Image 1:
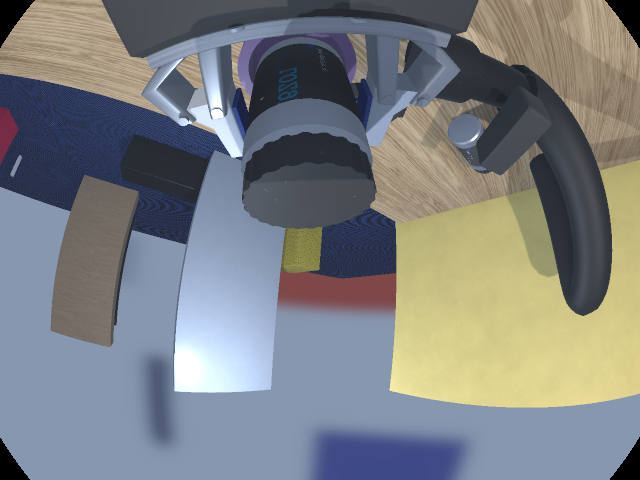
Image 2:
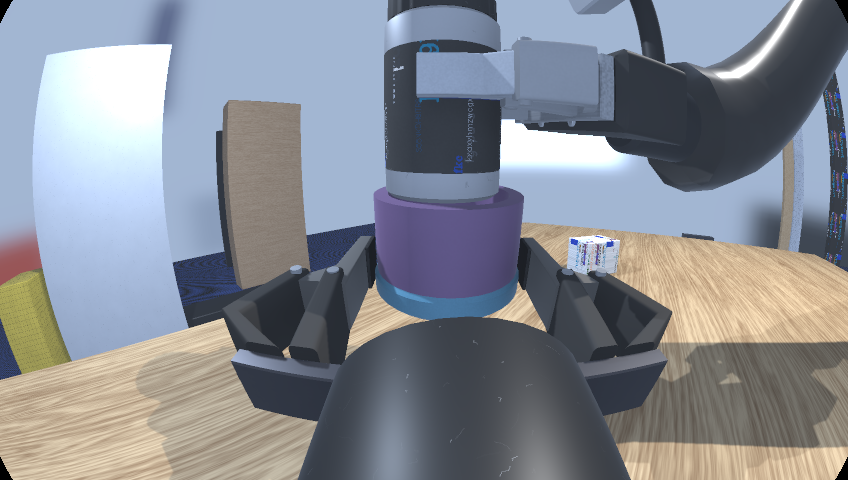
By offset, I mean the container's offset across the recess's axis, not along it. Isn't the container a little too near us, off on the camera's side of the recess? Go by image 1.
No
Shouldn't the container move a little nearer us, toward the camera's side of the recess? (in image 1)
Yes
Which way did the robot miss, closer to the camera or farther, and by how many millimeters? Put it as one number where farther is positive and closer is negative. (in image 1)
+3.1 mm
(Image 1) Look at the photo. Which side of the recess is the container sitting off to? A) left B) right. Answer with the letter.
B
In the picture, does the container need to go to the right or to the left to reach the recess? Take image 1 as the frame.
It needs to go to the left.
